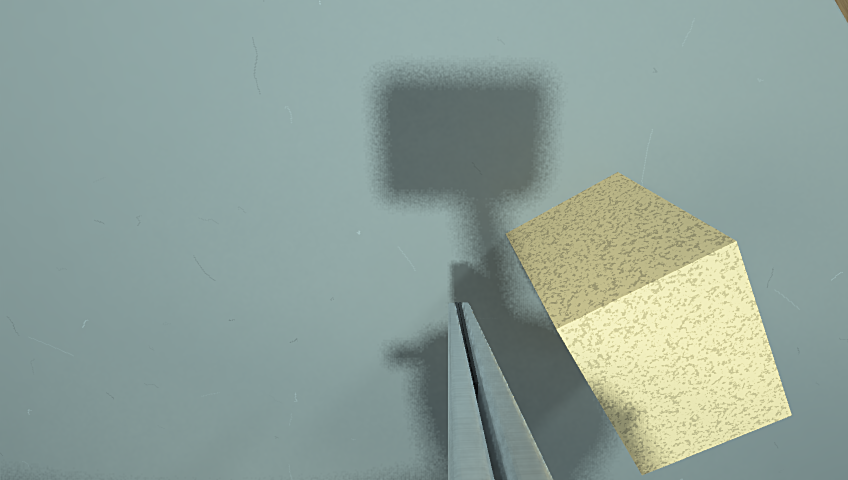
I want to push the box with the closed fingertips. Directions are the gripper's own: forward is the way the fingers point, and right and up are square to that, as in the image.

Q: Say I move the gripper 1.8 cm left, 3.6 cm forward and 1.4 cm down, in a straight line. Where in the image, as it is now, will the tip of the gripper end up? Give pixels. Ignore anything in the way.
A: [409, 293]

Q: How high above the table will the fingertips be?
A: 3.7 cm

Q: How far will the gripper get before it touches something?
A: All the way
